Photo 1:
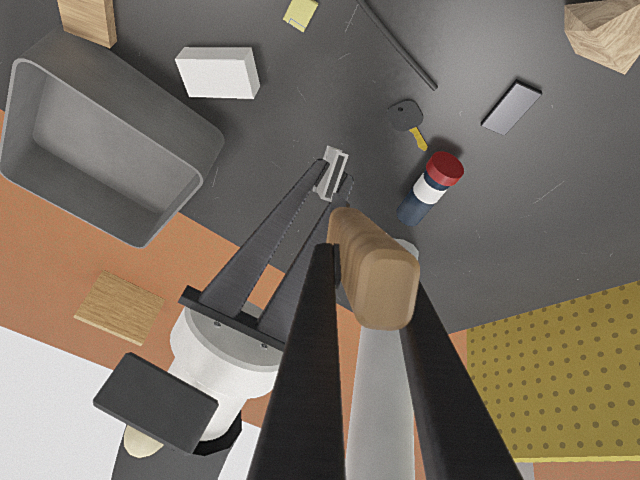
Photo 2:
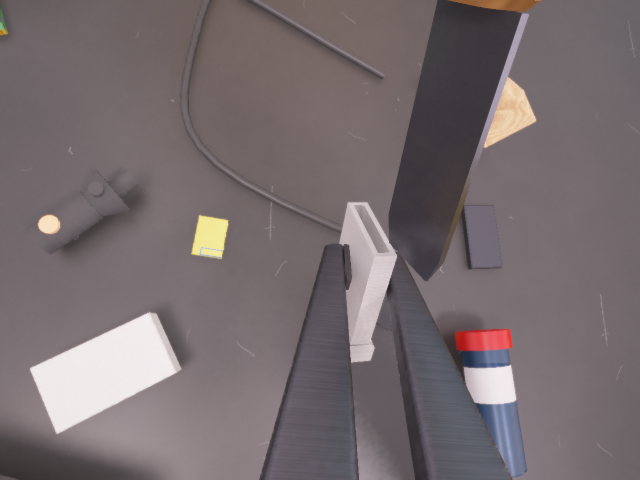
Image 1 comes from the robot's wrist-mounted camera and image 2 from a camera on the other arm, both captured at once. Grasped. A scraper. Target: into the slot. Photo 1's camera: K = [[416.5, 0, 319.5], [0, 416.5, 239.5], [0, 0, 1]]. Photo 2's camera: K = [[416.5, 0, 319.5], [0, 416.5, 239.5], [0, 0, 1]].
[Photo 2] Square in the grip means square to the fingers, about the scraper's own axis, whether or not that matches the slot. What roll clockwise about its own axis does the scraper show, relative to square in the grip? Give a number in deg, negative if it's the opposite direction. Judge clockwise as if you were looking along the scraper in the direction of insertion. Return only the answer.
0
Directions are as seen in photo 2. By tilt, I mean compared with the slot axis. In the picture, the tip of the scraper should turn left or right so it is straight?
left
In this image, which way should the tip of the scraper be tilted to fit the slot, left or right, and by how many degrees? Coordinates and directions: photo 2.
Left, 2 degrees
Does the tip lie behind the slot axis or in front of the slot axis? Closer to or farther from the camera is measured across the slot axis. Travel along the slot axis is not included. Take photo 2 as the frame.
In front
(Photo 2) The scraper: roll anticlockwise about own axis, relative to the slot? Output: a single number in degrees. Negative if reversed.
+11
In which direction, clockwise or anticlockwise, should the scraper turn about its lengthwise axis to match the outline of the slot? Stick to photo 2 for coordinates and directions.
Clockwise
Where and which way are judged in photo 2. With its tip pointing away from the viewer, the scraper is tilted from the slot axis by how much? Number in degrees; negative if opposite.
-1
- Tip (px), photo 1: [330, 211]
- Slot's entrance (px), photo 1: [334, 177]
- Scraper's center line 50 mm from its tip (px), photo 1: [341, 225]
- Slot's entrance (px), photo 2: [370, 227]
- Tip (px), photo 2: [407, 260]
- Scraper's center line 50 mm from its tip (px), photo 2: [460, 69]
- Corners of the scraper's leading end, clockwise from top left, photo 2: [389, 242], [391, 242], [427, 280], [425, 281]
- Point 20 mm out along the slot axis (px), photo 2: [385, 169]
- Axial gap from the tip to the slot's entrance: 2.2 mm
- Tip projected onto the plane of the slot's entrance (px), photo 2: [405, 266]
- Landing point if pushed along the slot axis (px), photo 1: [330, 210]
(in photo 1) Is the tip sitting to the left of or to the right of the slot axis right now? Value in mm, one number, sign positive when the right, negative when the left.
-2.3
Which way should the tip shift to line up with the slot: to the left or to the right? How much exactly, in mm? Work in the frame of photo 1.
Right, 2.3 mm
